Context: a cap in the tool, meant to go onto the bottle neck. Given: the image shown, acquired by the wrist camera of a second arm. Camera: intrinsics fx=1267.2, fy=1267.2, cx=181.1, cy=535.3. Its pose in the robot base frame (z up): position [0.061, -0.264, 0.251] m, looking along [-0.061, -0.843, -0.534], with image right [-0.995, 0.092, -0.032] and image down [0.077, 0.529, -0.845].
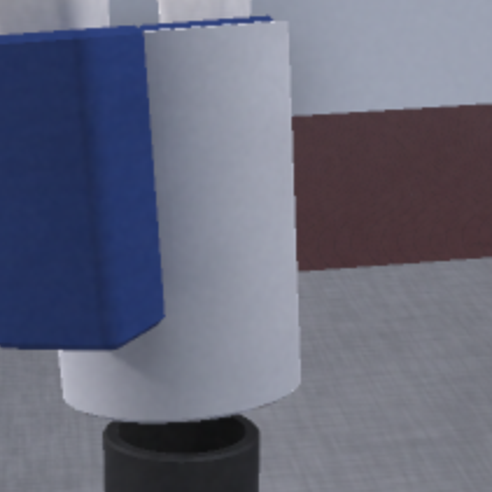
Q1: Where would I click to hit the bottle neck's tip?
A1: (181, 430)
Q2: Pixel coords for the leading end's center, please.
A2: (182, 388)
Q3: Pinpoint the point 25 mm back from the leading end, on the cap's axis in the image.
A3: (156, 38)
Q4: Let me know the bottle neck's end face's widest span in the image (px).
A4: 157 px
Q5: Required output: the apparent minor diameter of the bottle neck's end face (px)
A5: 55 px
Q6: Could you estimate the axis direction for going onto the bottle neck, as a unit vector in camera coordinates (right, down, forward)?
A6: [0.00, 0.91, 0.42]
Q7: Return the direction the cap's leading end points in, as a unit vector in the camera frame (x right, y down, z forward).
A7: [0.07, 0.93, 0.37]
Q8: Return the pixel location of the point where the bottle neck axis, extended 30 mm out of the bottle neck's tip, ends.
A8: (181, 12)
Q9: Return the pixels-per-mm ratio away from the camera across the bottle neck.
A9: 4.5
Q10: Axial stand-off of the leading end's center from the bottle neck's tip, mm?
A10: 3 mm
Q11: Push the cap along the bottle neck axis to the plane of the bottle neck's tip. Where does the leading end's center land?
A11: (182, 429)
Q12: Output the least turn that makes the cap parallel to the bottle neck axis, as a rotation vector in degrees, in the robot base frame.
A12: [-3, -4, -1]
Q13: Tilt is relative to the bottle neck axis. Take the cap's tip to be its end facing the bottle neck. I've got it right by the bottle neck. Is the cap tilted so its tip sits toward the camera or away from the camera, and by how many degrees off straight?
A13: Tip toward the camera, 3°
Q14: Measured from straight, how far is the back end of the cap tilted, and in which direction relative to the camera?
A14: 3°, away from the camera
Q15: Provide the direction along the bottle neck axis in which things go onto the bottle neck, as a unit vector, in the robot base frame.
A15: [0.04, 0.12, -0.99]
